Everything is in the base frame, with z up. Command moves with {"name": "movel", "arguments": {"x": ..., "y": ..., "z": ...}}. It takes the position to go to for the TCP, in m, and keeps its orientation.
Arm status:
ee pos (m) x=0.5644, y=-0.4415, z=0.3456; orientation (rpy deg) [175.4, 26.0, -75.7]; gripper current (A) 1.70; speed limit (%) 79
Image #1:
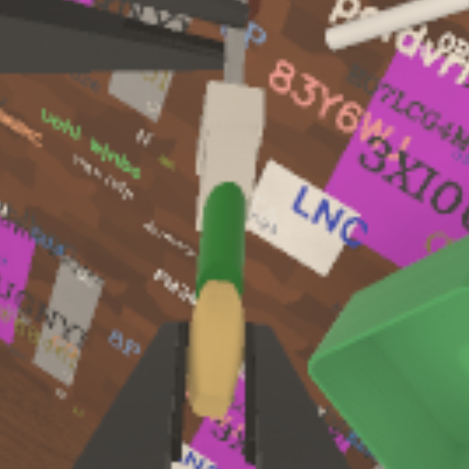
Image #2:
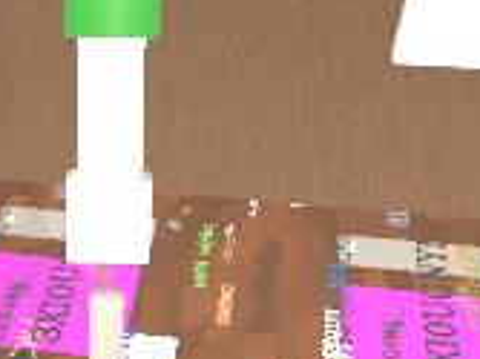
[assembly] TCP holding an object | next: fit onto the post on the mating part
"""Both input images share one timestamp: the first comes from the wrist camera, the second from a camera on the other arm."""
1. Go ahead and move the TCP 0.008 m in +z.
{"name": "movel", "arguments": {"x": 0.5644, "y": -0.4415, "z": 0.3536}}
